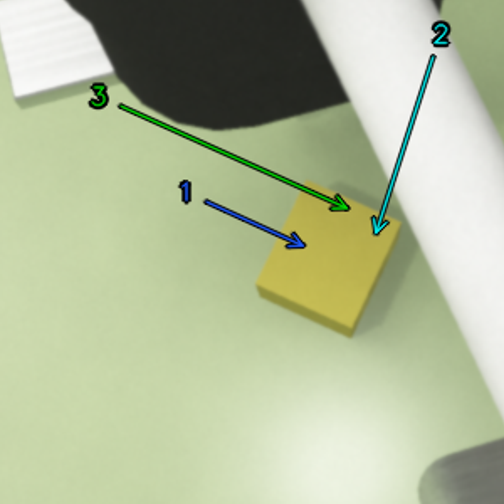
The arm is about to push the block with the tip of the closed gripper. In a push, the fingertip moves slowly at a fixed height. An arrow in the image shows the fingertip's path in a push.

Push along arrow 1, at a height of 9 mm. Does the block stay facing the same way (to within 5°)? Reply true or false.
true
